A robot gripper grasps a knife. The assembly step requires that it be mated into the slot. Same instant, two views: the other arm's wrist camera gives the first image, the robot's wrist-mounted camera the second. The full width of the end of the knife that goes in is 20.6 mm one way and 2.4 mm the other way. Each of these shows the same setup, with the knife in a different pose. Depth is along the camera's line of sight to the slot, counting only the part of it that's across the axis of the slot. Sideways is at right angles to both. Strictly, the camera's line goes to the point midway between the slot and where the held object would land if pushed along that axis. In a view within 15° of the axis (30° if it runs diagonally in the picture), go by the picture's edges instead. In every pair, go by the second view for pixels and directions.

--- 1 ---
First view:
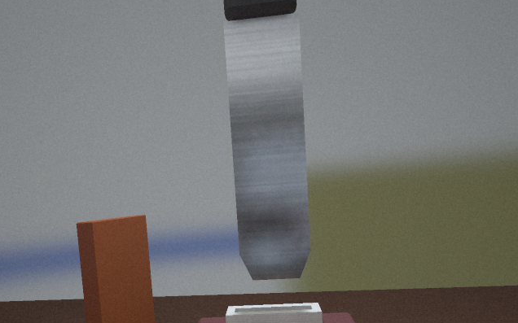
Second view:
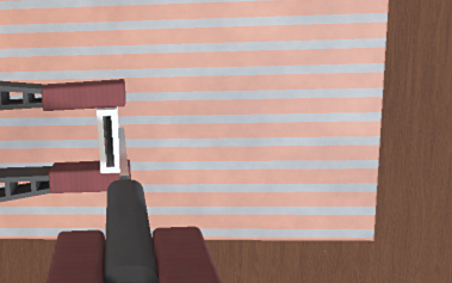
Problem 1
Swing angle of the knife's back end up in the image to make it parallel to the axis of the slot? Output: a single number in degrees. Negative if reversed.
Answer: 0.0
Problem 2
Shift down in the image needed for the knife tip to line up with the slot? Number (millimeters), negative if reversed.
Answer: -1
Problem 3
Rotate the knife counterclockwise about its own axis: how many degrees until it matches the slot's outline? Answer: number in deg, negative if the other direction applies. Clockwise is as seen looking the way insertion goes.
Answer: 0.0
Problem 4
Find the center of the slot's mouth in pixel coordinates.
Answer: [108, 141]

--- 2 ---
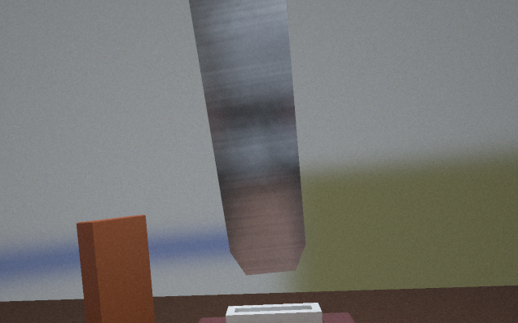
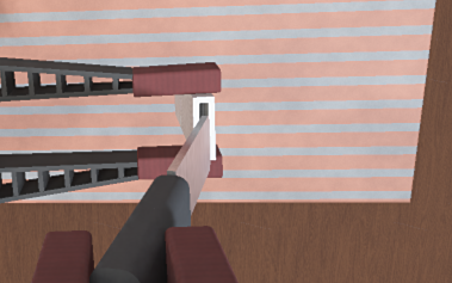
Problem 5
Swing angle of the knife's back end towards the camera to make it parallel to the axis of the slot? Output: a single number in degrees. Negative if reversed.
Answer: -10.0
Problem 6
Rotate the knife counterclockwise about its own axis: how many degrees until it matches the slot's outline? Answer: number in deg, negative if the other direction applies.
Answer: -0.2
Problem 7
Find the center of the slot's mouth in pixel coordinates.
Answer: [204, 129]

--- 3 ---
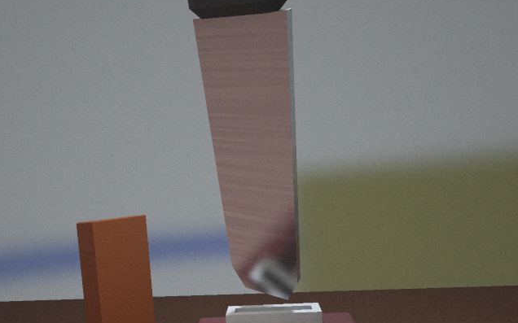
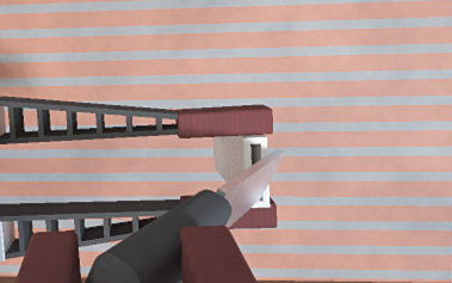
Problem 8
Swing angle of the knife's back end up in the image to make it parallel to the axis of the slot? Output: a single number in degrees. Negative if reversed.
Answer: 1.0
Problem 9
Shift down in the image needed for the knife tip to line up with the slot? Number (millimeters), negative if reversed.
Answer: 2
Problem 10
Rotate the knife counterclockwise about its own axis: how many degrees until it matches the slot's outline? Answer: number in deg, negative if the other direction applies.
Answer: 27.5
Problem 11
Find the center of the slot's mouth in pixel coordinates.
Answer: [257, 172]
